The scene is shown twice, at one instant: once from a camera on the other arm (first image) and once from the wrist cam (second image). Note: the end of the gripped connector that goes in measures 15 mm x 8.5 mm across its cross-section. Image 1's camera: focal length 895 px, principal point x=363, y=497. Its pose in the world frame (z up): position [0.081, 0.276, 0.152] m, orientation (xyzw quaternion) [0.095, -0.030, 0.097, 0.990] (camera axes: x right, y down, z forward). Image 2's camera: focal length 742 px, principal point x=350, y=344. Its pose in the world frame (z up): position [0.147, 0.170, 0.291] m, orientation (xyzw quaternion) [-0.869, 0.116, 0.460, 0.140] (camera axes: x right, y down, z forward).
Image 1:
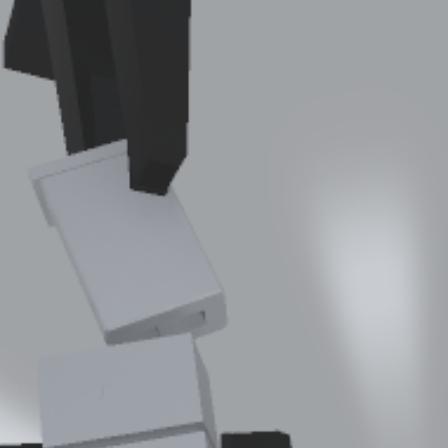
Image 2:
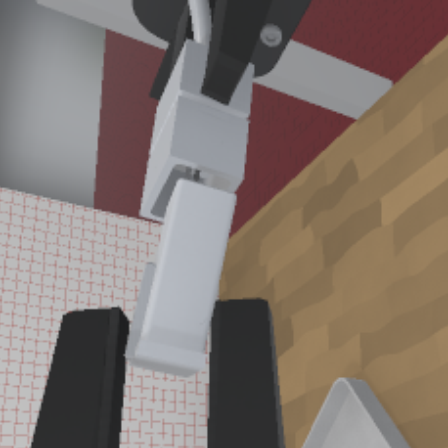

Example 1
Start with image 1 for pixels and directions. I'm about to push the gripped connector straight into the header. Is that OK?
Not yet. Swing the gripped connector's rear end 15° right and 4° closer to the camera, pivoting on its leading end. Roll it 6° clockwise, as seen from its rear end. Move the gripped connector 5.6 mm left and 1.5 mm farther from the camera. Then guide it straight in.
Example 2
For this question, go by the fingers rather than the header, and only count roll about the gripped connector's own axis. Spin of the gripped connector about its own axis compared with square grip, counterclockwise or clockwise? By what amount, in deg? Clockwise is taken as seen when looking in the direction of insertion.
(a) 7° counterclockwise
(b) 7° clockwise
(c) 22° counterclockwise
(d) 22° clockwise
d
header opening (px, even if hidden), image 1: x=126, y=367
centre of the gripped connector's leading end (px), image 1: x=169, y=329
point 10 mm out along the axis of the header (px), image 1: x=119, y=295
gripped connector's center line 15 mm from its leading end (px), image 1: x=126, y=236
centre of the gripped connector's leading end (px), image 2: x=200, y=200
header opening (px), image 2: x=189, y=198
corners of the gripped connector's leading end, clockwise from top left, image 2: x=179, y=176, x=238, y=193, x=219, y=222, x=166, y=207
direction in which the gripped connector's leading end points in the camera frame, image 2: [0.17, -0.97, 0.19]
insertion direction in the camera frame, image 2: [0.02, -0.91, 0.41]
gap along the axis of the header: 3.9 mm
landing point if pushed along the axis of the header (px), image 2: x=203, y=179
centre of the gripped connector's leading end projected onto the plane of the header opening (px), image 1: x=173, y=357
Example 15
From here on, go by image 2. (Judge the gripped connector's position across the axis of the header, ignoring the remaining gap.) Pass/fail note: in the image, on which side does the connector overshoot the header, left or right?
Right
